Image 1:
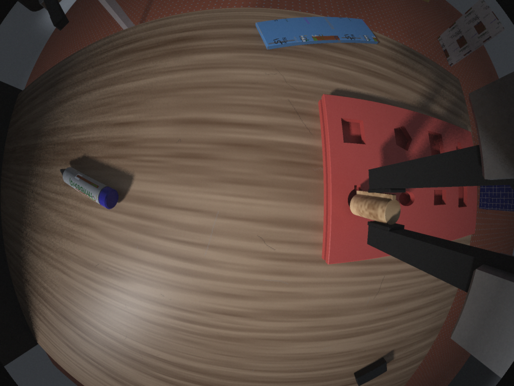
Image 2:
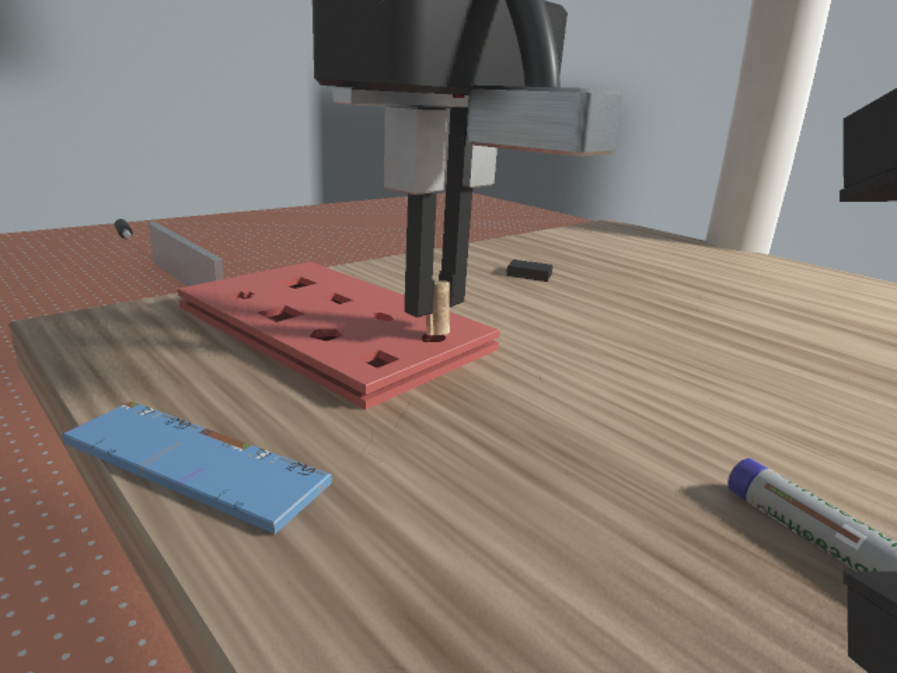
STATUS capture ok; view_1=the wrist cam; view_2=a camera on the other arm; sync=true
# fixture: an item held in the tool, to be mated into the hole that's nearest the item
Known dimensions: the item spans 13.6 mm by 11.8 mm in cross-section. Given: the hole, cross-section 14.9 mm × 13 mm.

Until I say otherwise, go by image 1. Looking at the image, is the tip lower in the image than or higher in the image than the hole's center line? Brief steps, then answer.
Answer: Tip at [357, 204], hole at [357, 199]
Gap along the axis ≈ 2.2 mm
Pushed straight in, it lands at [356, 204]
Its miss has a component of 4.5 px toward the bottom of the picture
Scale that way ≈ 1.77 px/mm
Offset = 4.5 / 1.77 = 2.5 mm
Answer: lower
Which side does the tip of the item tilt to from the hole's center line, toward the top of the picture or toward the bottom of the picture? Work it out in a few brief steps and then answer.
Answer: Tip at [357, 204]
20 mm back along its center line: [382, 209]
If it were straight, that would be at [377, 206]
The difference has a component of 2.6 px toward the bottom of the picture
At about 2.16 px/mm, that's 2.6 / 2.16 = 1.2 mm
Its tail end leans asin(1.2 / 20) = 3° that way, so its tip points toward the top of the picture
Answer: up
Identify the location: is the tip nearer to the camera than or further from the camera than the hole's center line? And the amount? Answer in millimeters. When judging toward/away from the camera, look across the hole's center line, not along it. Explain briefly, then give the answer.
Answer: Image 1: tip at [357, 204], hole at [357, 199]
Image 2: tip at [438, 332], hole at [433, 337]
Let g be the gap along the axis, d the offset away from image 1's camera, and s the offset downward in image 1
s ≈ 2.6 mm
In image 1 it looks 0.3 mm out along the axis: 0.48 g + 0.88 d - 0.02 s = 0.3
In image 2 it looks 2.5 mm out along the axis: 0.92 g + 0.29 d + 0.27 s = 2.5
Solving: g = 2.2 mm, d = -0.8 mm
Answer: 0.8 mm nearer
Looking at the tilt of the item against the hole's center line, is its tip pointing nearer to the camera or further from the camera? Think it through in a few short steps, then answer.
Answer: Tip at [357, 204]
20 mm back along its center line: [382, 209]
If it were straight, that would be at [377, 206]
The difference has a component of 5.7 px further from the camera
At about 1.63 px/mm, that's 5.7 / 1.63 = 3.5 mm
Its tail end leans asin(3.5 / 20) = 10° that way, so its tip points nearer to the camera
Answer: nearer
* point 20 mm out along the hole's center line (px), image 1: [376, 201]
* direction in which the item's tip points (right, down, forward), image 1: [-0.14, -0.08, 0.99]
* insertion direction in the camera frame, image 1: [0.02, 0.00, 1.00]
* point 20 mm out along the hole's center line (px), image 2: [435, 302]
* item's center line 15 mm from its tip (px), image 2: [438, 305]
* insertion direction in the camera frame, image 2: [-0.06, 0.92, 0.39]
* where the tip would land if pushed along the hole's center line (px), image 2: [438, 336]
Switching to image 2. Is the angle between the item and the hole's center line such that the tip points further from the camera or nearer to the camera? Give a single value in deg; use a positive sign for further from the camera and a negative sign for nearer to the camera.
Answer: -10
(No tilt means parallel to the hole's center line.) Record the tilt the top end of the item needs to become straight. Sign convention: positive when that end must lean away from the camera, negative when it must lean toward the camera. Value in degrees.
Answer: -10°
